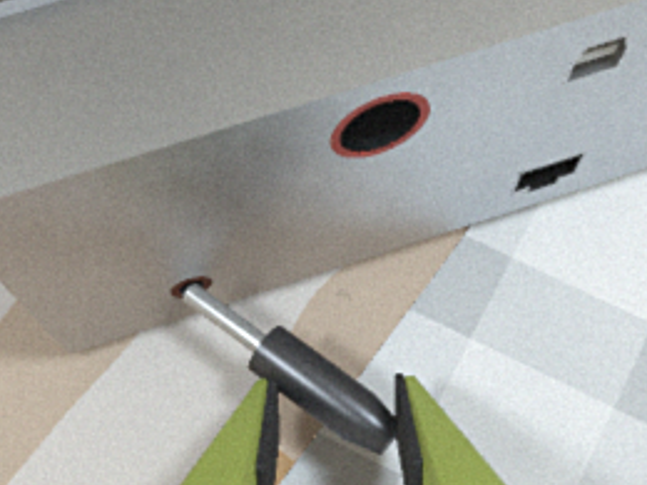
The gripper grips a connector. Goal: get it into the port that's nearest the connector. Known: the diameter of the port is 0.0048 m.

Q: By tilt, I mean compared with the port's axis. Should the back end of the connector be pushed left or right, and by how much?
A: Left, 33.4°
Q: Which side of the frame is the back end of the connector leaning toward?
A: Right
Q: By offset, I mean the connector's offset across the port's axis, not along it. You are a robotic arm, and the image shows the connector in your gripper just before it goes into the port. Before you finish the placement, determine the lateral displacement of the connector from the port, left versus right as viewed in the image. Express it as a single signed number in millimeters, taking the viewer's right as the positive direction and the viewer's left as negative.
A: -0.8 mm
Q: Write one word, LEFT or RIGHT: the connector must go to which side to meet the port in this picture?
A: RIGHT
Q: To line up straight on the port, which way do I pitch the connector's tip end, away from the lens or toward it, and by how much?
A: Toward the lens, 3.0°
